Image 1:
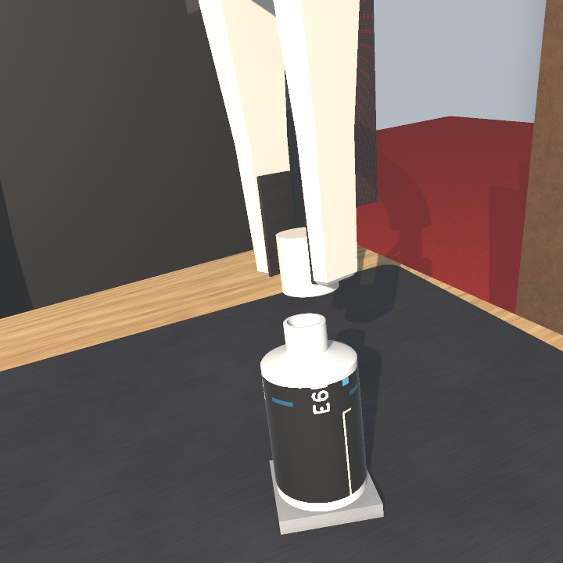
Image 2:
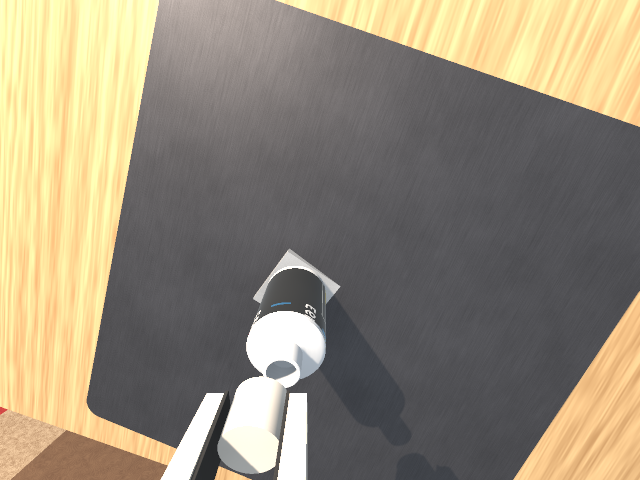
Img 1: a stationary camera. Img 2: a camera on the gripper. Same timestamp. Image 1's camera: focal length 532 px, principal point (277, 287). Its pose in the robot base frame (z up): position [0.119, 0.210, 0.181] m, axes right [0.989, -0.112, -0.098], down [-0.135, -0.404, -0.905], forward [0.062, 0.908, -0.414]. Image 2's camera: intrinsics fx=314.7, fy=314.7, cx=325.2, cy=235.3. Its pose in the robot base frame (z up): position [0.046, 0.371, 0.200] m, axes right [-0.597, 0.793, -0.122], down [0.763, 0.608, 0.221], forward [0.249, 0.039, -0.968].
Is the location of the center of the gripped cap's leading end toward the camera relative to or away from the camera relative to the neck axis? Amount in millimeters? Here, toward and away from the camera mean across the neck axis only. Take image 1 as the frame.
toward, 5 mm
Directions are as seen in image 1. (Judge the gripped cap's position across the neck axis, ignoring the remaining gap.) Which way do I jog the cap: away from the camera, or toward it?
away
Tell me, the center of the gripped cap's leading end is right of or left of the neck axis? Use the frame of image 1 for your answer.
right
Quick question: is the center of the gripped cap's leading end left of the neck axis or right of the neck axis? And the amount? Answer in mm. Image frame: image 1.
right, 4 mm
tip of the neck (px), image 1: (304, 320)
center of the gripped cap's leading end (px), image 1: (310, 288)
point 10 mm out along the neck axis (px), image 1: (301, 296)
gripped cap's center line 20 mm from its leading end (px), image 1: (305, 238)
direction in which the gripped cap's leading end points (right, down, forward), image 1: [0.11, 0.96, 0.27]
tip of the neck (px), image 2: (281, 373)
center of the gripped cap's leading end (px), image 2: (262, 398)
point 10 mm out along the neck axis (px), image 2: (278, 390)
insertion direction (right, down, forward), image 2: [0.00, -0.31, 0.95]
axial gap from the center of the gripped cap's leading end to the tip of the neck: 14 mm
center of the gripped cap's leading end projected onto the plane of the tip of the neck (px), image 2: (268, 372)
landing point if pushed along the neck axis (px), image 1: (314, 323)
